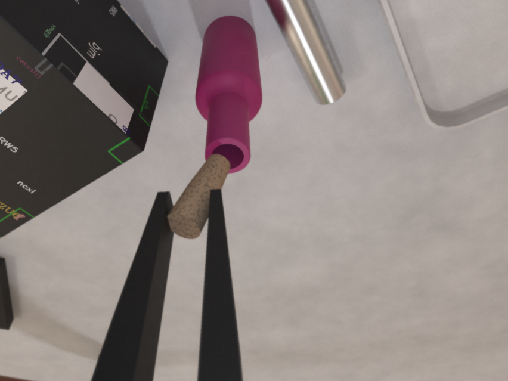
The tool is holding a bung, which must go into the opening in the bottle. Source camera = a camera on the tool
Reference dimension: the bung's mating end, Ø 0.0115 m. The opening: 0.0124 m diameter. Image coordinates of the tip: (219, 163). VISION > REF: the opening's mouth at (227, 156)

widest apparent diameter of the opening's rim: 32 px
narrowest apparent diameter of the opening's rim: 25 px
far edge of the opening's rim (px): (227, 169)
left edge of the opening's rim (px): (211, 156)
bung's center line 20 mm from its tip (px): (198, 199)
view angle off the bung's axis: 46.0 deg
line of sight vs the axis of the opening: 39.1 deg
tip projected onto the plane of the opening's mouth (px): (219, 158)
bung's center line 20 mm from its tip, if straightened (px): (217, 201)

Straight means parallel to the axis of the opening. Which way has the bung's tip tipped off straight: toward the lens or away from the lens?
Toward the lens, by 2.0°.

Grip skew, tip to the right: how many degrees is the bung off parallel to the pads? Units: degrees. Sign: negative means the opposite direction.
19.5

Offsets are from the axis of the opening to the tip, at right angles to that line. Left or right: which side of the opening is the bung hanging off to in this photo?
left

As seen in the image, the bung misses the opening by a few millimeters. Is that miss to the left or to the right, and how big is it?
To the left, 3.2 mm

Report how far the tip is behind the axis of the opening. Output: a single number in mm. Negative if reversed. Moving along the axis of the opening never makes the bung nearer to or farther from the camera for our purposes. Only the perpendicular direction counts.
1.1

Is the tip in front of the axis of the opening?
no

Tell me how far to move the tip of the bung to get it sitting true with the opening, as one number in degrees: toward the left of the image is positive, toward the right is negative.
19.4°

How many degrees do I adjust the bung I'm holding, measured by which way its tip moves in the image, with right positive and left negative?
-19.4°
